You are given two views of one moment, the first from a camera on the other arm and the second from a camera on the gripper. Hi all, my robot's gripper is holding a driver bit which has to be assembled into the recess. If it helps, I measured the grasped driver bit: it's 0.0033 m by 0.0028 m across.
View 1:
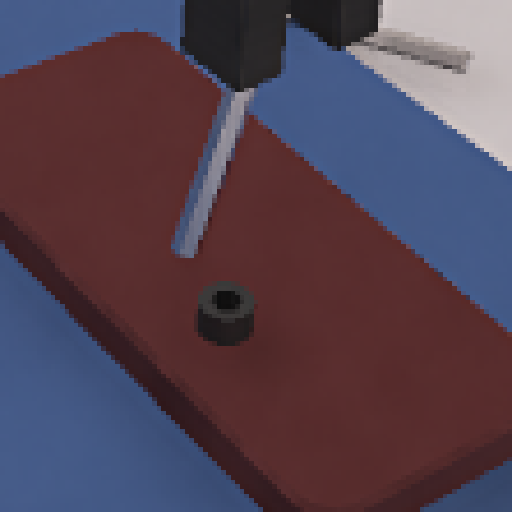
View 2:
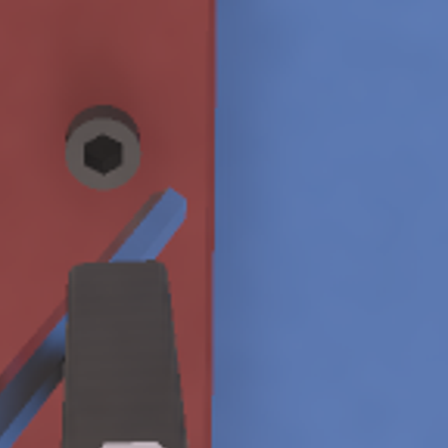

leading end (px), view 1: (184, 252)
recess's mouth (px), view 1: (226, 300)
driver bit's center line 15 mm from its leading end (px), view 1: (226, 130)
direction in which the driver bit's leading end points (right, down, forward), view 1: [-0.29, 0.90, 0.31]
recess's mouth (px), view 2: (103, 154)
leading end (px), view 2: (169, 205)
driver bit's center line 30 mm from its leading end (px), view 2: (27, 382)
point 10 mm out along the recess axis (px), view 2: (103, 194)
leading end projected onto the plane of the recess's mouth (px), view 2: (165, 171)
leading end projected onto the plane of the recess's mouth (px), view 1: (180, 309)
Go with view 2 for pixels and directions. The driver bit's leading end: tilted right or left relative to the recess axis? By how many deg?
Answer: right, 20 degrees
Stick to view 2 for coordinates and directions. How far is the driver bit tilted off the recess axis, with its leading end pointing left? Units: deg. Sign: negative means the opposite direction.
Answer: -20
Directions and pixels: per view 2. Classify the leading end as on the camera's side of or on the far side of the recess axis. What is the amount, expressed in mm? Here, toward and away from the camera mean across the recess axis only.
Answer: far side, 2 mm
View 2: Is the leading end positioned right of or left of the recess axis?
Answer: right
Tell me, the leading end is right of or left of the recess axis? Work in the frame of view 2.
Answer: right
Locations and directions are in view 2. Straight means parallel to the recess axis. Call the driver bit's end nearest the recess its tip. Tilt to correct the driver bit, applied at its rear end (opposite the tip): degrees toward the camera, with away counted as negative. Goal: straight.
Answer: 2°
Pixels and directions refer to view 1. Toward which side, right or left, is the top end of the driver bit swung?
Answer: right
